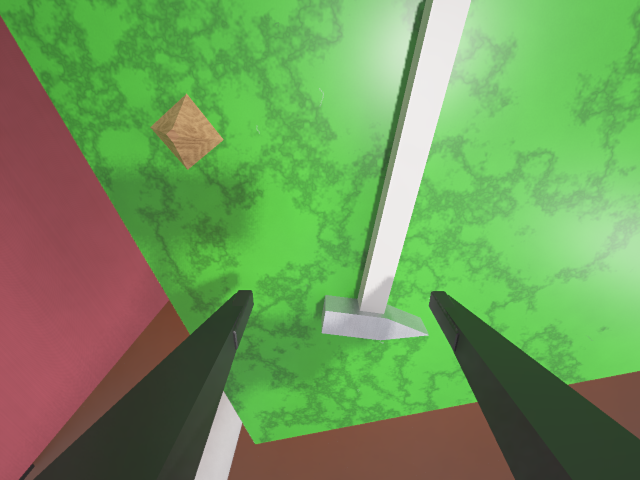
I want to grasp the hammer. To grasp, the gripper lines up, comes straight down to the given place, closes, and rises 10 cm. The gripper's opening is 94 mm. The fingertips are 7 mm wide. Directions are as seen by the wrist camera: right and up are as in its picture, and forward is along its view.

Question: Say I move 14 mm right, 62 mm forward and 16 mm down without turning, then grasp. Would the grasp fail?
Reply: No.
